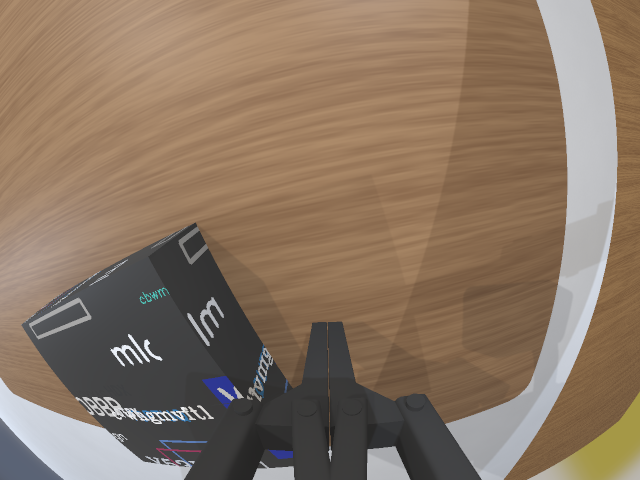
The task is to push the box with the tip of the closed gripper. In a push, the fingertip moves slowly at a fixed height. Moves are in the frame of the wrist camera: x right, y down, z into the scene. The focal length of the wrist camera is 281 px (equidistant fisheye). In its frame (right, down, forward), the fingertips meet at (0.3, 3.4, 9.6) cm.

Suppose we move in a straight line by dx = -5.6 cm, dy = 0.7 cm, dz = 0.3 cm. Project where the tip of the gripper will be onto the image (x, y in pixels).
(186, 342)

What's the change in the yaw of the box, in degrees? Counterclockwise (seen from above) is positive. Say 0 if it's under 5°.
10

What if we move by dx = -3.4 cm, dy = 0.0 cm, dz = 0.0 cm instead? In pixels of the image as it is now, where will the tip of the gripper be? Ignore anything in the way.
(235, 333)

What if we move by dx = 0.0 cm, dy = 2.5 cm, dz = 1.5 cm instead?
(326, 379)
